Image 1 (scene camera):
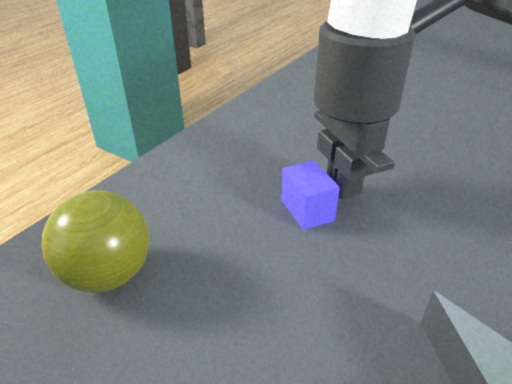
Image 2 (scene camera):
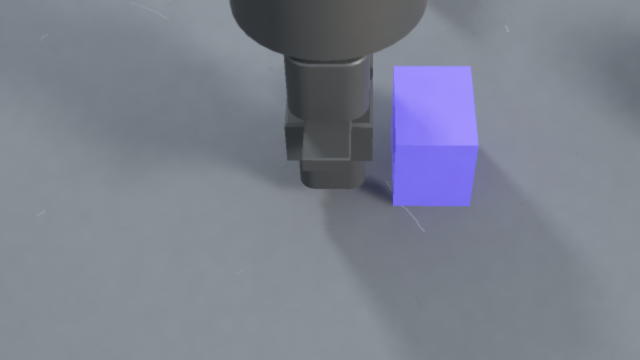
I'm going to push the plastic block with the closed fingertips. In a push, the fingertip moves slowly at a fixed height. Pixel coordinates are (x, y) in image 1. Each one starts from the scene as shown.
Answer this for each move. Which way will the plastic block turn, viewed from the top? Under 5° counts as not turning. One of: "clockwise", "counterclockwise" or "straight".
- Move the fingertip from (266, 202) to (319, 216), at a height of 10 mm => counterclockwise
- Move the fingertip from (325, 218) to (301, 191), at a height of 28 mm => clockwise
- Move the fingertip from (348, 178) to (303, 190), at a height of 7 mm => counterclockwise
